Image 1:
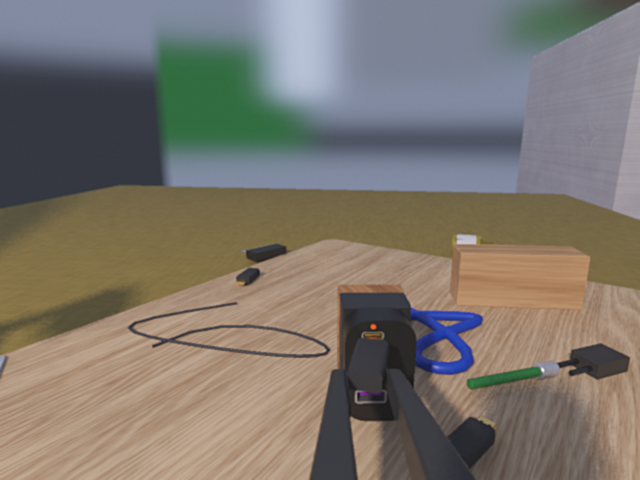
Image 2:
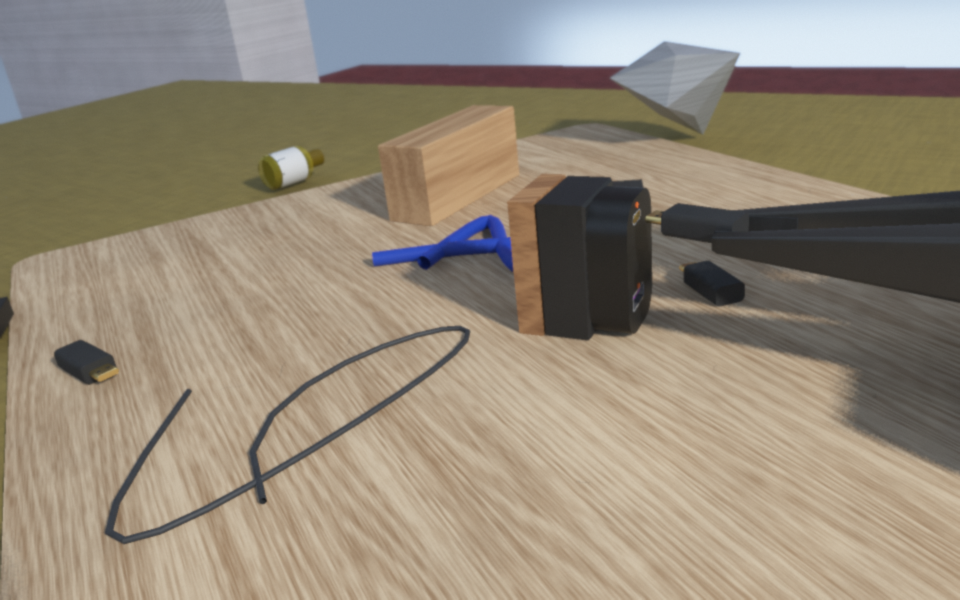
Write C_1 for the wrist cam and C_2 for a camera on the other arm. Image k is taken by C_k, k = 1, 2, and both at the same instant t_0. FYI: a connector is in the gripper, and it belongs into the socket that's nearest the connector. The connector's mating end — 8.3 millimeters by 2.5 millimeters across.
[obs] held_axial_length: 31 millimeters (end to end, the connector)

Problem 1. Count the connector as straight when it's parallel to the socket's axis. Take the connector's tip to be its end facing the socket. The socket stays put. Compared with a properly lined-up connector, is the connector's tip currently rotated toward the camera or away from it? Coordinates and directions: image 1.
The tip is rotated 5° away from the camera.
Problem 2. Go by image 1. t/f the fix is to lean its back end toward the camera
false
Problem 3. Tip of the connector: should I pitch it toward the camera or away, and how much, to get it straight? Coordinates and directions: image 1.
Toward, 5°
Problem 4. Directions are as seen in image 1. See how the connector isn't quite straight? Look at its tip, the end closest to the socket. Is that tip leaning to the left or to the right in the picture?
Right
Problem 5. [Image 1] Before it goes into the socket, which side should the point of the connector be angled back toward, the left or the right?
It should be angled back toward the left.
